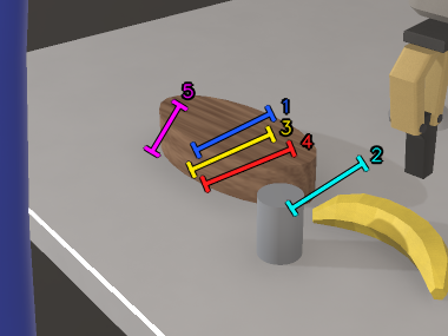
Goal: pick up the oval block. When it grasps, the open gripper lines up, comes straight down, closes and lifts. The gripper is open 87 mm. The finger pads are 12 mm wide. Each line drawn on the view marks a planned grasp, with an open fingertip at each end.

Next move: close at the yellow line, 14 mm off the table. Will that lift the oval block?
Yes.
